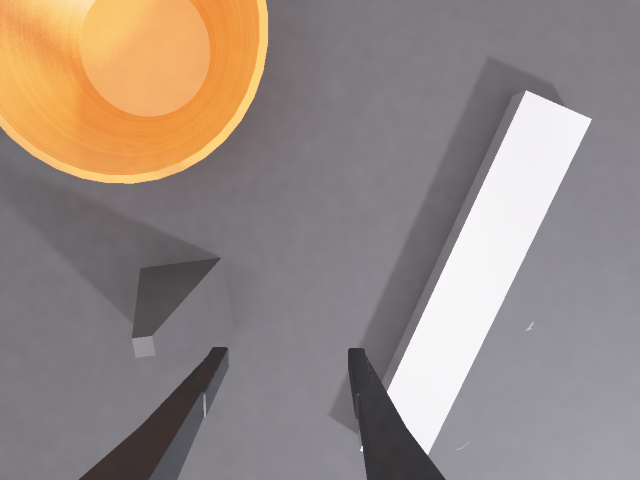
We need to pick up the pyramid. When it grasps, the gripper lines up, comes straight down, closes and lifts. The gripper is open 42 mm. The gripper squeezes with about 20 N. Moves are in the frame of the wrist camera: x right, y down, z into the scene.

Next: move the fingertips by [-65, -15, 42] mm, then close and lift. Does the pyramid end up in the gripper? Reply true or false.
false

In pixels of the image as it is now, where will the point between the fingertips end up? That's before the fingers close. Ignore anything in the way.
[150, 298]

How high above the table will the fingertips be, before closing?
39 mm

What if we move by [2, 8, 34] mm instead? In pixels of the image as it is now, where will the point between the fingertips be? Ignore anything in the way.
[297, 355]

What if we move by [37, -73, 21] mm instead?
[384, 161]

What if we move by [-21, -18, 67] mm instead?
[257, 286]

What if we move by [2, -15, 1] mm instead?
[293, 314]

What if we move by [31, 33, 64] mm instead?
[359, 389]

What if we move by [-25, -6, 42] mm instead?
[239, 320]

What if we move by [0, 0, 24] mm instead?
[292, 341]

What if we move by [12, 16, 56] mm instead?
[321, 359]
